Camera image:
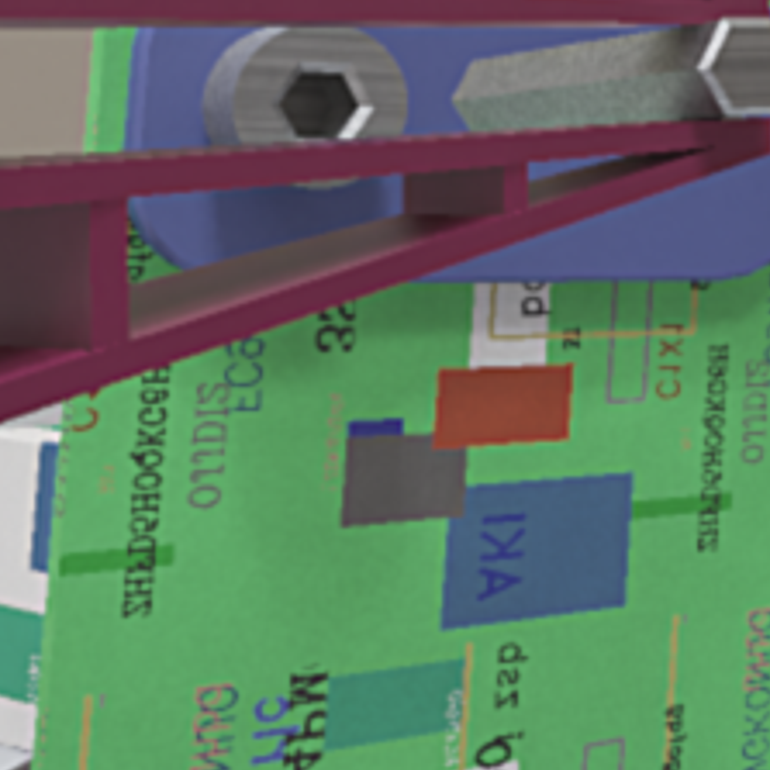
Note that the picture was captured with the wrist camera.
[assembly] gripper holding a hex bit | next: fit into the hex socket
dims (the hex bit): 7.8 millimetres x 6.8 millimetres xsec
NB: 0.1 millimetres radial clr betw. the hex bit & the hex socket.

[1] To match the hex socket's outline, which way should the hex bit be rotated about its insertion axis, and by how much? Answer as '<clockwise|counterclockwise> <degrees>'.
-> clockwise 5
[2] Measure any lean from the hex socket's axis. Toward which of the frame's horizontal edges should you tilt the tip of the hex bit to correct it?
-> Toward the top edge
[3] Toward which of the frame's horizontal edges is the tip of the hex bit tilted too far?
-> Toward the bottom edge
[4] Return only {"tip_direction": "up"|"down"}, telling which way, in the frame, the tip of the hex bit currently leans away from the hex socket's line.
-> {"tip_direction": "down"}
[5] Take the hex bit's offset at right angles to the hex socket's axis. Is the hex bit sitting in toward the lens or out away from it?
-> out
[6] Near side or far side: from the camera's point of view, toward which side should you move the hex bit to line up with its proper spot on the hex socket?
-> Near side
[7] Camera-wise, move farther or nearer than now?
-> Nearer
